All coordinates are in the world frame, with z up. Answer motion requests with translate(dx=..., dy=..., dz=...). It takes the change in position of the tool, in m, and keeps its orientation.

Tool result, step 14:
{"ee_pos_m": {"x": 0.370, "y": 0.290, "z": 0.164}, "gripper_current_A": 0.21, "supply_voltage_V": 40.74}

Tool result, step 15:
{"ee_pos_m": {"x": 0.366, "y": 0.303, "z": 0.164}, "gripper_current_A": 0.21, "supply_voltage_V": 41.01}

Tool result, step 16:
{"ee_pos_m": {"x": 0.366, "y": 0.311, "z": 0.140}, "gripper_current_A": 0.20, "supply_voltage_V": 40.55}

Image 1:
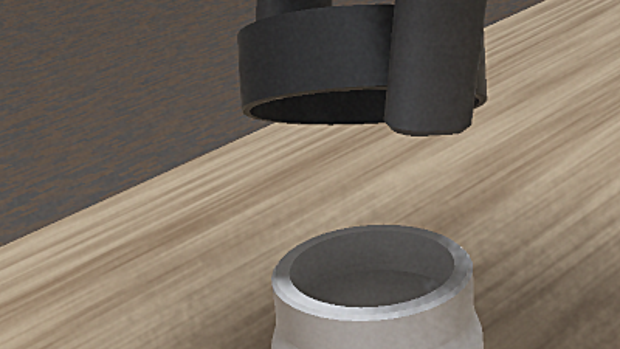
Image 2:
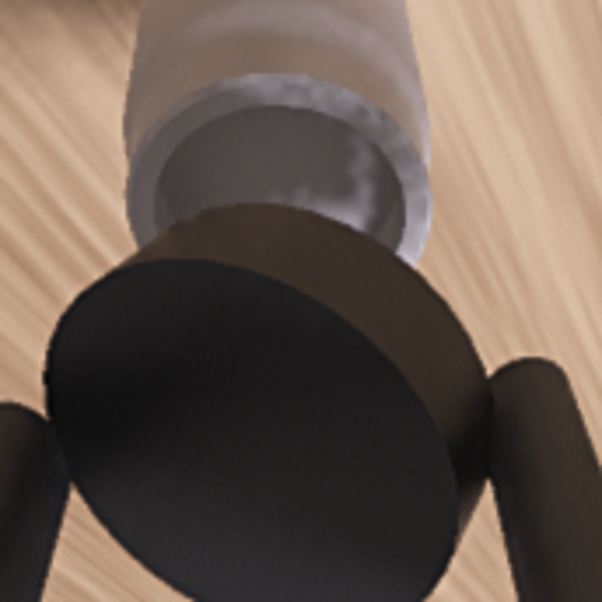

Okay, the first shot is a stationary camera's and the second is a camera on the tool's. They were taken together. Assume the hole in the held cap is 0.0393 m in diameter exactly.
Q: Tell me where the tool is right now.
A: {"x": 0.366, "y": 0.311, "z": 0.140}
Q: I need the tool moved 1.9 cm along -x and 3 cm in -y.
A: translate(dx=-0.019, dy=-0.030, dz=0.000)
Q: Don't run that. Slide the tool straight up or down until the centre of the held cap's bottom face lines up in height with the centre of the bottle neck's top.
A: translate(dx=0.000, dy=0.000, dz=-0.031)
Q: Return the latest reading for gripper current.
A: 0.20 A
